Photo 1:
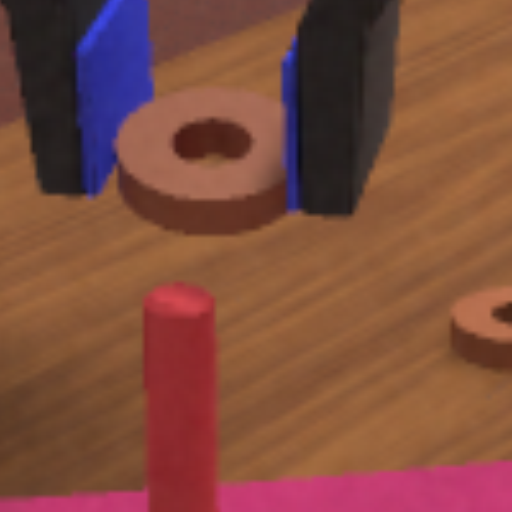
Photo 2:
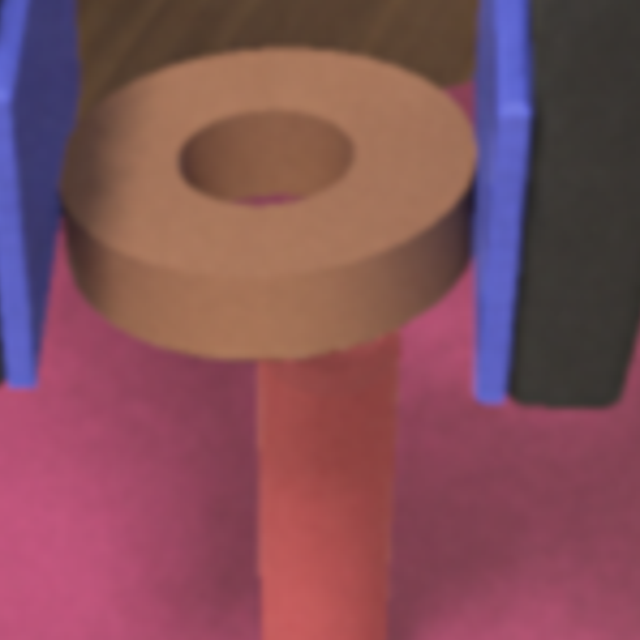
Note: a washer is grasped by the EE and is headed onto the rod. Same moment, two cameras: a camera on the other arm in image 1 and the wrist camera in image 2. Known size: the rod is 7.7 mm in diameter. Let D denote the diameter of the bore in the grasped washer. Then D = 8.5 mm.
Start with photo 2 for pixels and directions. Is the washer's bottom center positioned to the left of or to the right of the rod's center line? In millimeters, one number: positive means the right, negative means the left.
-3.0
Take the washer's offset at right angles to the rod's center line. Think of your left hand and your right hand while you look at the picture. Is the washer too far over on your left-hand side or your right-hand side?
It's too far over on the left-hand side.
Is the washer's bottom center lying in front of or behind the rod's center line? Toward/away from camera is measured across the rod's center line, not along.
In front
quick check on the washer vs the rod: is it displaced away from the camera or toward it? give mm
toward the camera, 3.9 mm
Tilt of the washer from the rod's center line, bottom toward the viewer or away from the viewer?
Toward
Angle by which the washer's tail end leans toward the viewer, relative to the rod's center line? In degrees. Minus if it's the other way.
-15
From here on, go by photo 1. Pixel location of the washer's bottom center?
(212, 180)
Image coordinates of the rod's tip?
(178, 293)
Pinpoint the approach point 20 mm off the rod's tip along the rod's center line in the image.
(175, 114)
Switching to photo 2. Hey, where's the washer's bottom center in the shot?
(272, 242)
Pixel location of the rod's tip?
(329, 327)
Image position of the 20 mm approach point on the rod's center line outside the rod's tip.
(334, 61)
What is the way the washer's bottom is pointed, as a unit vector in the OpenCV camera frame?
[0.06, 0.74, 0.67]
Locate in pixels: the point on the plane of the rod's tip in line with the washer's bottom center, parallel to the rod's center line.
(273, 385)
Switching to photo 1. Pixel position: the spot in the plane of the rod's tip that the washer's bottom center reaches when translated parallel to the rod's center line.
(214, 281)
